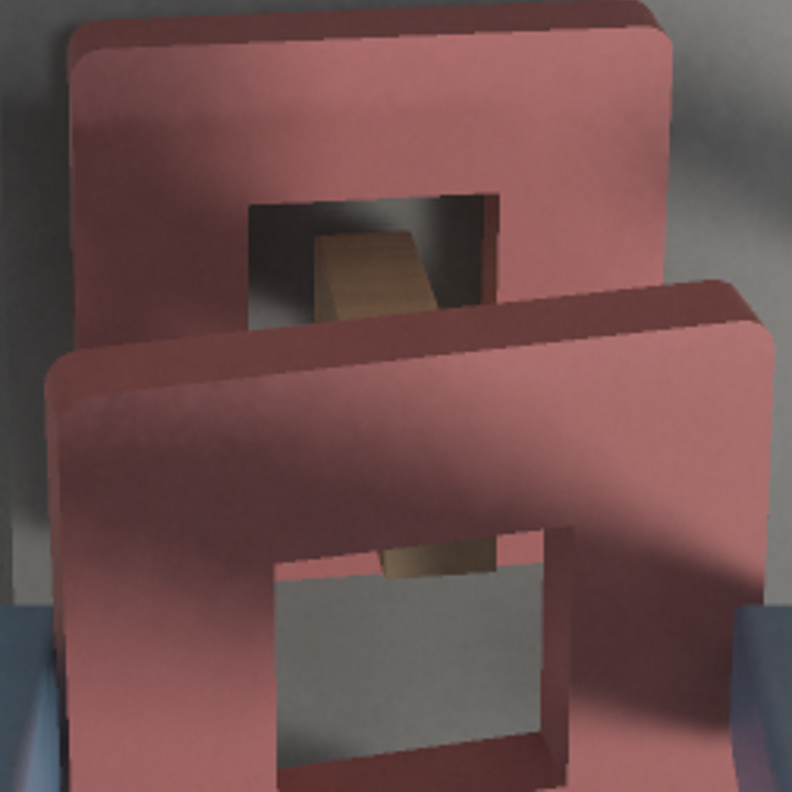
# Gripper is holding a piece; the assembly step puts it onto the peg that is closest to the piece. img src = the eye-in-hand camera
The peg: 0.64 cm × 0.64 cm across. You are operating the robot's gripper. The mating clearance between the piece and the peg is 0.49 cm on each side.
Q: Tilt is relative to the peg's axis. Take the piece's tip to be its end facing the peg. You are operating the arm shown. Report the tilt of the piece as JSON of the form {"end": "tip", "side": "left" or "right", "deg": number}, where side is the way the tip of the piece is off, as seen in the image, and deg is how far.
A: {"end": "tip", "side": "left", "deg": 5}
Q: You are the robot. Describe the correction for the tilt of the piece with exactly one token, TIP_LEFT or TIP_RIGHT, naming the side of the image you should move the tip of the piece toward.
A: TIP_RIGHT
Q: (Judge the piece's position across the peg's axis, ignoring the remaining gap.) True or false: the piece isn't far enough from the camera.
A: False
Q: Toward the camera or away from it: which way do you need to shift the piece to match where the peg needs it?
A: Toward
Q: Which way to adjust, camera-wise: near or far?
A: Near.
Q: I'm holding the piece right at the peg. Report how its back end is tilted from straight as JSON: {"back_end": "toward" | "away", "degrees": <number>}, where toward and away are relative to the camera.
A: {"back_end": "away", "degrees": 2}
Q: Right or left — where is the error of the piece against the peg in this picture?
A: Left
